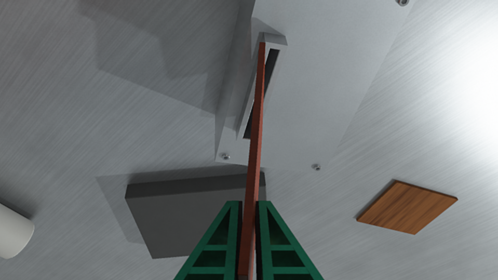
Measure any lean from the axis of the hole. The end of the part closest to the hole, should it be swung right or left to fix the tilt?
It should be swung left.

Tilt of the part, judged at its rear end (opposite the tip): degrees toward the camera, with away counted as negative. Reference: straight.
-3°

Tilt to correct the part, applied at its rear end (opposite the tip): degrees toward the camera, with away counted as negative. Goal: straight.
3°

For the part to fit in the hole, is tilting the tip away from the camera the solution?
Yes

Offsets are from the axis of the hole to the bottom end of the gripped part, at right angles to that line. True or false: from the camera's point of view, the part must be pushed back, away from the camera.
True

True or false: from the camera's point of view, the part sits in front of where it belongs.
True

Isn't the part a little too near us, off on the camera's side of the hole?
Yes

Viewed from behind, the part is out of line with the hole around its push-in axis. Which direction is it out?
Counterclockwise
